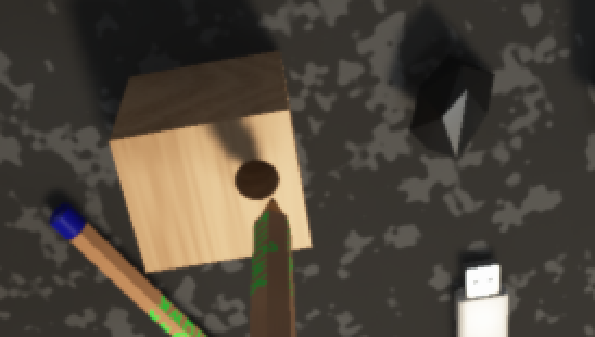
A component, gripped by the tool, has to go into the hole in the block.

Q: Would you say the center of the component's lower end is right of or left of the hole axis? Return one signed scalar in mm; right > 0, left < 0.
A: 3.7
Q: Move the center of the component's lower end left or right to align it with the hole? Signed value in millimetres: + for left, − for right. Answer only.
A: 3.7
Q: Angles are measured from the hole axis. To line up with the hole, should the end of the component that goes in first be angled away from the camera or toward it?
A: toward
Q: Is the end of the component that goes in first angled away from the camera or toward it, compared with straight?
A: away
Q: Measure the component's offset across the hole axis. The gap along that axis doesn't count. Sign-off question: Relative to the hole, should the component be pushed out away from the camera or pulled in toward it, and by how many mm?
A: In toward the camera, 3.1 mm
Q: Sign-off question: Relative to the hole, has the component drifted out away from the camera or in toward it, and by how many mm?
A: Out away from the camera, 3.1 mm
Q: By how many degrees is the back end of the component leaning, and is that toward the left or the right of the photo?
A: 2°, toward the left.
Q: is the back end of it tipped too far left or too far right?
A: left
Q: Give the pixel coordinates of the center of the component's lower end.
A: x=272, y=199
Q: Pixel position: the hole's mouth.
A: x=256, y=180
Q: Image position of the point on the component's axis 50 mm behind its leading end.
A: x=272, y=307
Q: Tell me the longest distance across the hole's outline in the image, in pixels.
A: 46 px
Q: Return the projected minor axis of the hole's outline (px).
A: 40 px
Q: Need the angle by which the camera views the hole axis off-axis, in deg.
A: 28°
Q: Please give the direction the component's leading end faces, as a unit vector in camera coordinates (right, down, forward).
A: [0.00, -0.47, 0.88]
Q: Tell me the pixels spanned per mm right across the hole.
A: 3.9
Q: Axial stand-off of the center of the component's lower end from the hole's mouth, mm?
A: 4.9 mm
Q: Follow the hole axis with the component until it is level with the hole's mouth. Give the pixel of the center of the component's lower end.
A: x=271, y=189
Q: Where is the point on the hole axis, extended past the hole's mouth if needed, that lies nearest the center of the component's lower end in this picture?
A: x=257, y=189
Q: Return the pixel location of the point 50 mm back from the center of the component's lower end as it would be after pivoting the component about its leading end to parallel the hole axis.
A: x=281, y=318
